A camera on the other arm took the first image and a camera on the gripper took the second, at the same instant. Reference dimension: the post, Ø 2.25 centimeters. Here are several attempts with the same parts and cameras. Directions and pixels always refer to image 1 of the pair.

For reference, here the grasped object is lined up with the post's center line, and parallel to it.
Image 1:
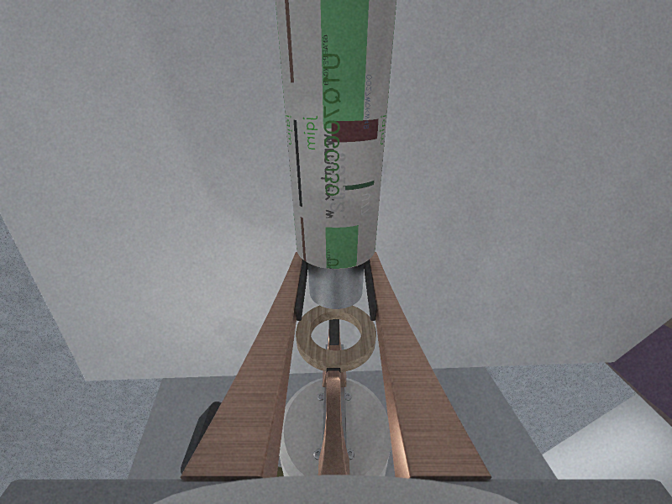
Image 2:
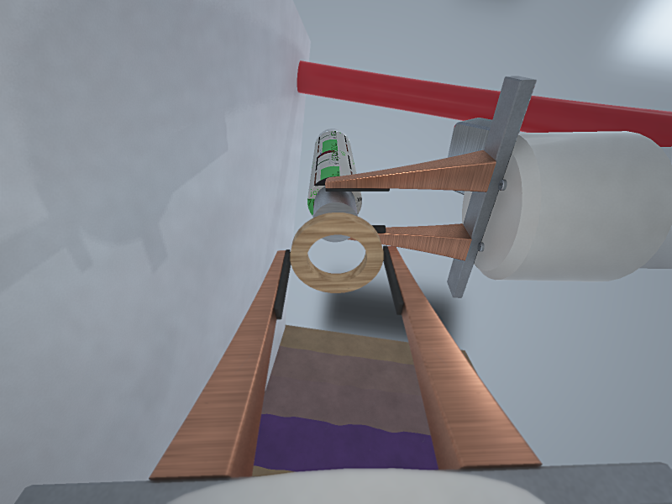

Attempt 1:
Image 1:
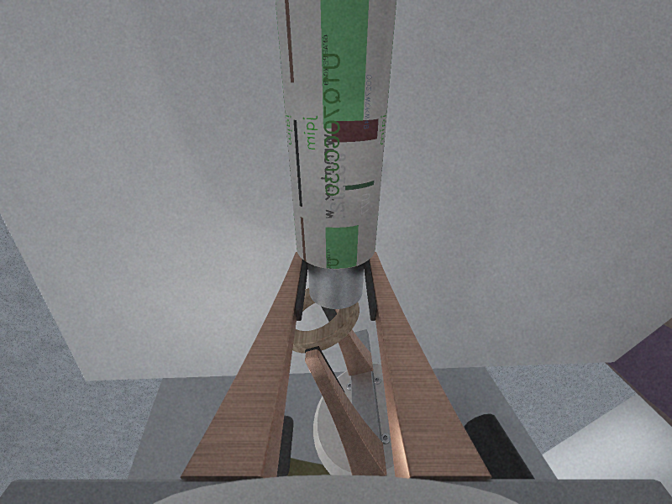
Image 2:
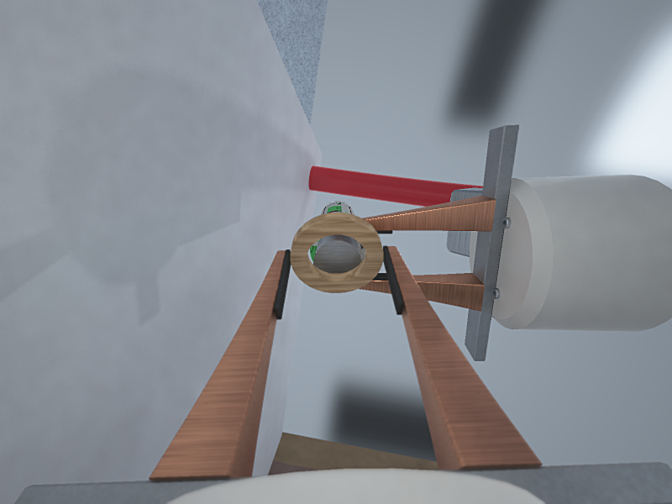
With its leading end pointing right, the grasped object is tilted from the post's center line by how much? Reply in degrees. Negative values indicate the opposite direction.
-20
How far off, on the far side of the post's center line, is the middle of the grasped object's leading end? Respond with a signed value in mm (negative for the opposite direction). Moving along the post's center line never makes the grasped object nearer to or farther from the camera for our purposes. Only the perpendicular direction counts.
0.5
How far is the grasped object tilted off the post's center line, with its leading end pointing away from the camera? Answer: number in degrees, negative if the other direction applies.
2
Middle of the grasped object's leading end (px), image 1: (315, 309)

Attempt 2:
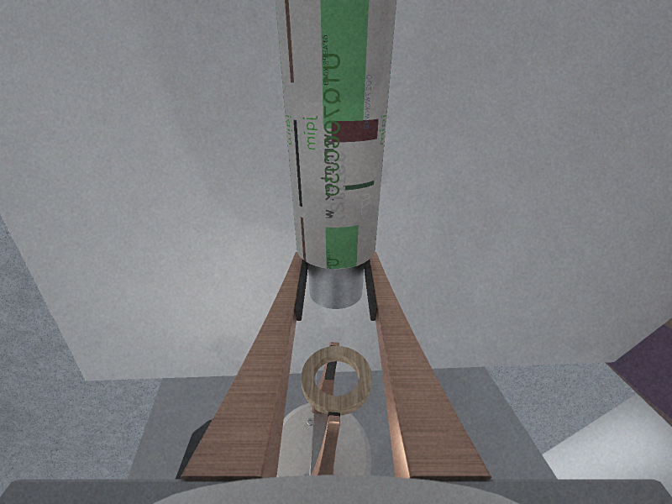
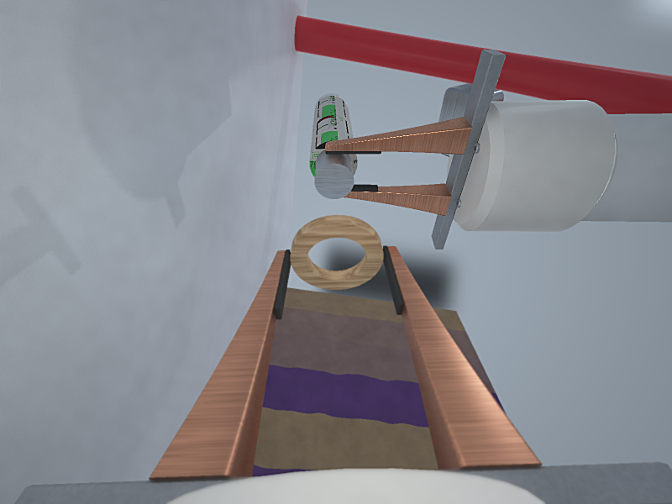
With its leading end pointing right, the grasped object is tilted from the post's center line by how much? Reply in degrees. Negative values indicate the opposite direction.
0
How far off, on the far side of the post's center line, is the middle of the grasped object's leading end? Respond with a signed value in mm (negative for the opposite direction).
0.1
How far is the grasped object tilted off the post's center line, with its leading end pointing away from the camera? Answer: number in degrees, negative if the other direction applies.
0
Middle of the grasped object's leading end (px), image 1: (336, 373)

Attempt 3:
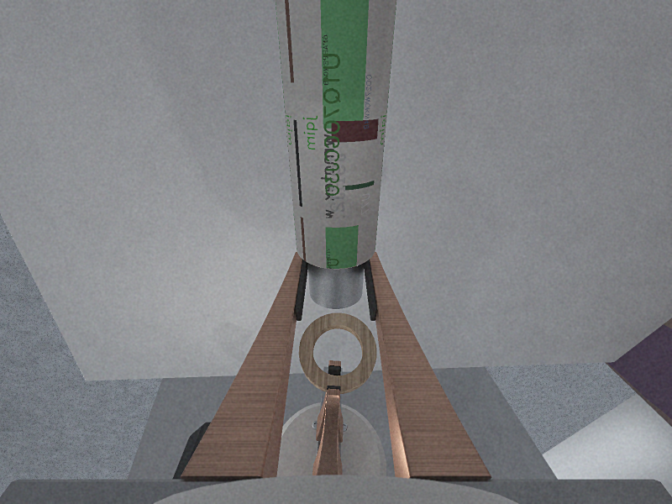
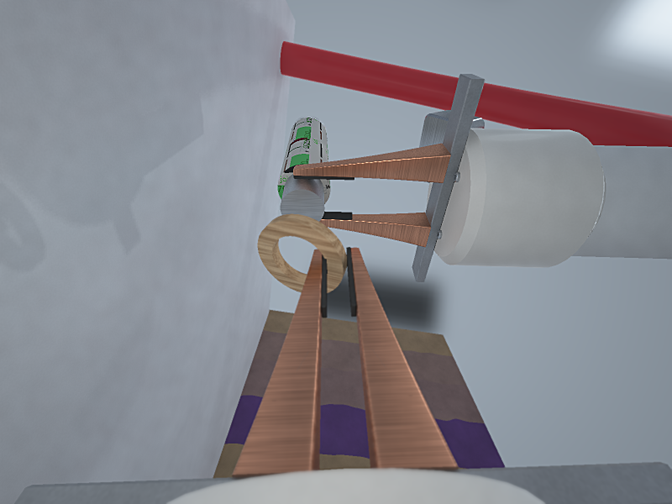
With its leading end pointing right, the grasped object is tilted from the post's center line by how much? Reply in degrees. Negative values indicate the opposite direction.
1
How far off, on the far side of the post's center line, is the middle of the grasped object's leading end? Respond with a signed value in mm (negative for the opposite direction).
-2.4
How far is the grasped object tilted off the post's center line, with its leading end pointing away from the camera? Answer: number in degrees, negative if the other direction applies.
-22
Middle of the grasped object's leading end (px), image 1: (337, 348)

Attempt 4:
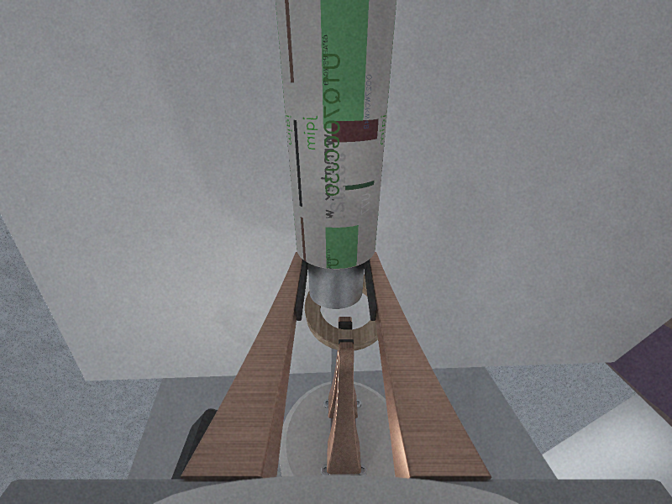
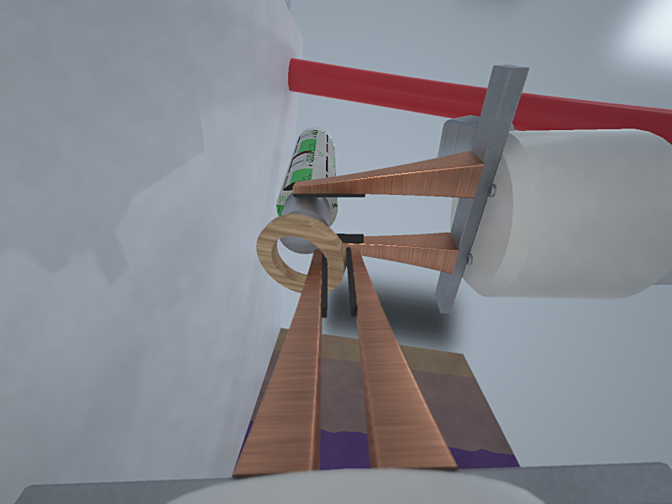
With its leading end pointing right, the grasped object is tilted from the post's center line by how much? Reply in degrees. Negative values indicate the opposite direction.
0
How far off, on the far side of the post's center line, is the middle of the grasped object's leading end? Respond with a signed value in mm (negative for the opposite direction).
0.1
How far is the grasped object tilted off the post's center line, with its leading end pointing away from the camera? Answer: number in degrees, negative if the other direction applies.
-17
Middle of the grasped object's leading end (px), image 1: (347, 304)
